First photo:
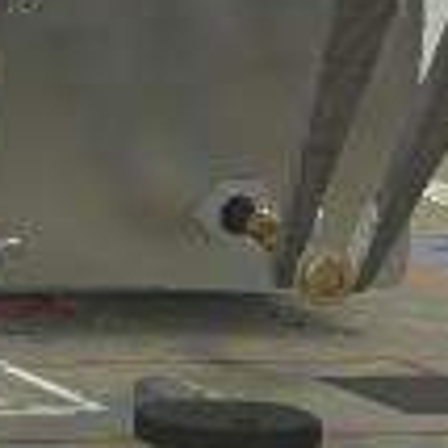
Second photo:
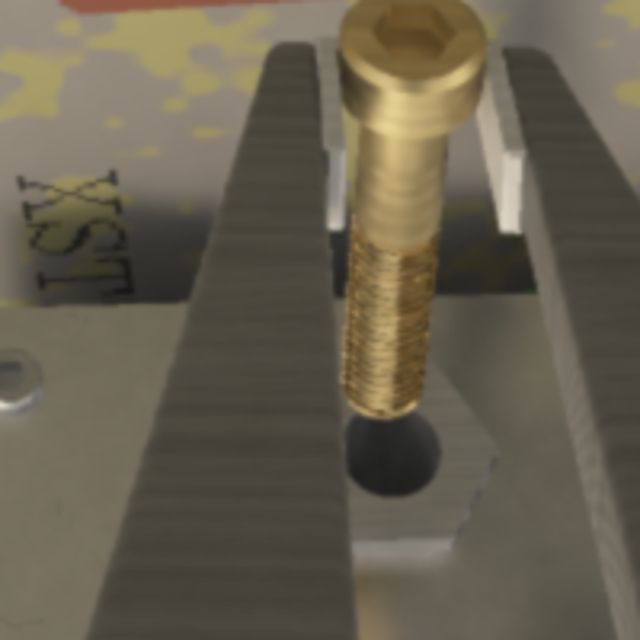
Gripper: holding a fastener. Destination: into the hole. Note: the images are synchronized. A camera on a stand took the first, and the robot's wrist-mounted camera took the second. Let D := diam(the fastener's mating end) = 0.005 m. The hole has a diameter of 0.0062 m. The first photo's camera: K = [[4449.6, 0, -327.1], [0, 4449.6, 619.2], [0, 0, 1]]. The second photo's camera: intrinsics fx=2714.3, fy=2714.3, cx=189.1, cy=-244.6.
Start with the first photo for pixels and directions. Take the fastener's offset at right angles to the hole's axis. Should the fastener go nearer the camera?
Yes
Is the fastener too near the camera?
No
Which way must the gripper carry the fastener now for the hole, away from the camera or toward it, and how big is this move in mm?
Toward the camera, 1.1 mm.
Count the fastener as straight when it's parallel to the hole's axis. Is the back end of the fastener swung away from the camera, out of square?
Yes
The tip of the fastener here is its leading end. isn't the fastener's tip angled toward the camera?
yes
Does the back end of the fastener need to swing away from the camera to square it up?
No
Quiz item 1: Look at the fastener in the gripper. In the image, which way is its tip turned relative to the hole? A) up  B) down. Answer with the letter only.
A
